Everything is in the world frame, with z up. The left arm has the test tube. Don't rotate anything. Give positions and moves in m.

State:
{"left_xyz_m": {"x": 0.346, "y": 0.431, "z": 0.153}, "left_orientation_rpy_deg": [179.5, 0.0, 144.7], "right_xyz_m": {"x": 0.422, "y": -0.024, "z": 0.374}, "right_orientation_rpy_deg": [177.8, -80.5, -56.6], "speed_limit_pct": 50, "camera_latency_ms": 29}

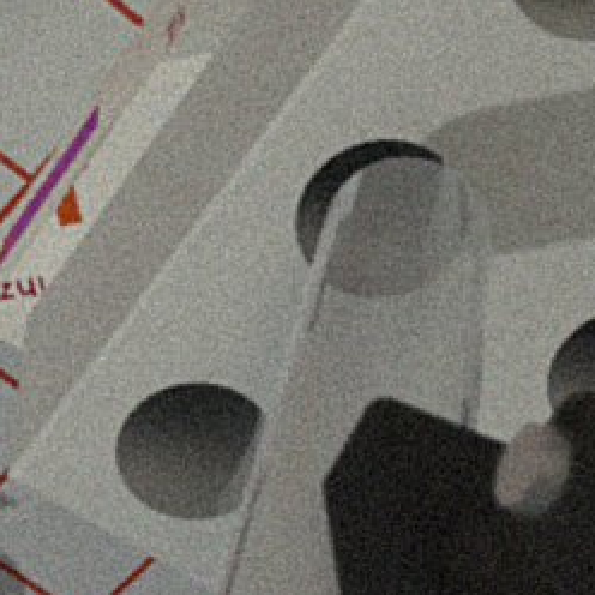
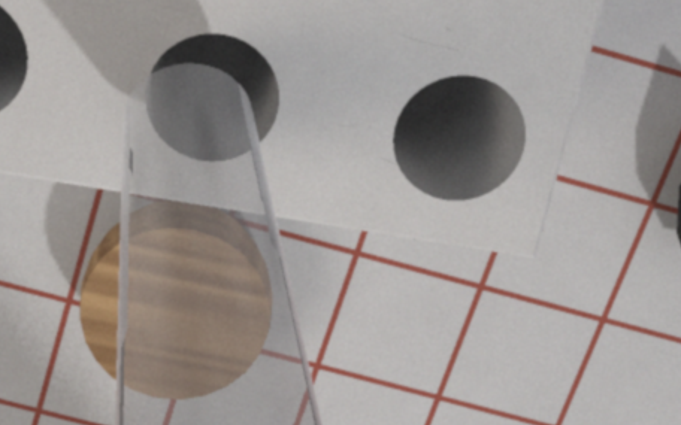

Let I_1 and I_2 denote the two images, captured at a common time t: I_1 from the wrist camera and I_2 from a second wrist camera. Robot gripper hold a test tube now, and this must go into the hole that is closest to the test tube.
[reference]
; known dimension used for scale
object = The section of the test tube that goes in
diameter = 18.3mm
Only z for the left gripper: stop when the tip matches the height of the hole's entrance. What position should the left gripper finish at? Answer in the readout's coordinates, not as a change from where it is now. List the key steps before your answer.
Now at {"x": 0.346, "y": 0.431, "z": 0.153}
Move by {"x": 0.000, "y": 0.000, "z": -0.010}
x: 0.346 + 0.000 = 0.346
y: 0.431 + 0.000 = 0.431
z: 0.153 - 0.010 = 0.143
Answer: {"x": 0.346, "y": 0.431, "z": 0.143}
